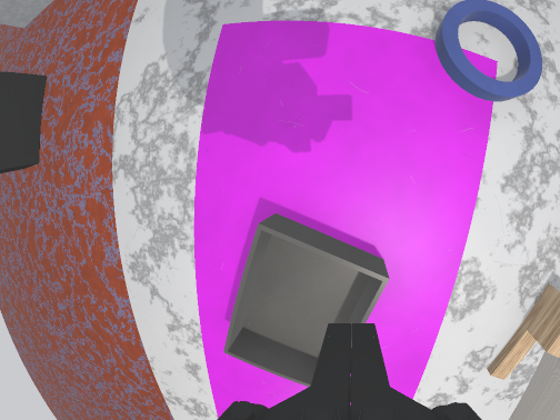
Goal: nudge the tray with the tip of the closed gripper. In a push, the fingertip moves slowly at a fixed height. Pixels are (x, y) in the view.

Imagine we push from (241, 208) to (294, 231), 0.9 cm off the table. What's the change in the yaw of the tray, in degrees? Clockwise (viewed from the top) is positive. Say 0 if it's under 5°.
24
